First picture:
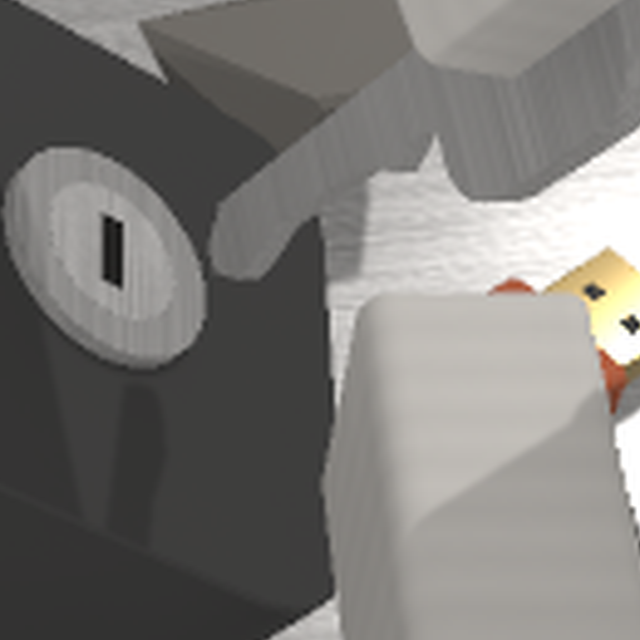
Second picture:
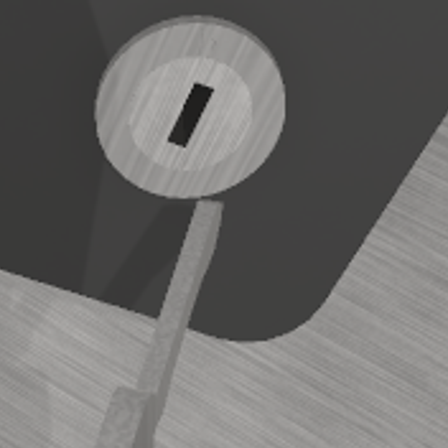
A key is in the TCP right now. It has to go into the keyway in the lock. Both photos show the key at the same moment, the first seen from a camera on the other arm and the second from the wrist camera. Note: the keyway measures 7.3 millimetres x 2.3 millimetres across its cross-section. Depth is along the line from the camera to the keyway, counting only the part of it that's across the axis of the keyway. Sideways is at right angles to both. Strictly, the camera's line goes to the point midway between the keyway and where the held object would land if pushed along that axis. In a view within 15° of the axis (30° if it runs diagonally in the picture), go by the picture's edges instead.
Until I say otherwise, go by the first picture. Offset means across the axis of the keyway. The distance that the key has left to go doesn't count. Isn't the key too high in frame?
No
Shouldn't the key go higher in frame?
Yes
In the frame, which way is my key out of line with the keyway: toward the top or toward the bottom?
bottom
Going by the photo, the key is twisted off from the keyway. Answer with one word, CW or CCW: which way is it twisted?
CCW
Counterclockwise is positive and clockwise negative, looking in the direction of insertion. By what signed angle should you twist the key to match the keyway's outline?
-22°
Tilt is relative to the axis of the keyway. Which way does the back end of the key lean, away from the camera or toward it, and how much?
Toward the camera, 18 degrees.
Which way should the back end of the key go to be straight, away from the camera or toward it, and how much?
Away from the camera, 18 degrees.
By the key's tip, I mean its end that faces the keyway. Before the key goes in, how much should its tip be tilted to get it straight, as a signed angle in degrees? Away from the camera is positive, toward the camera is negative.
-18°
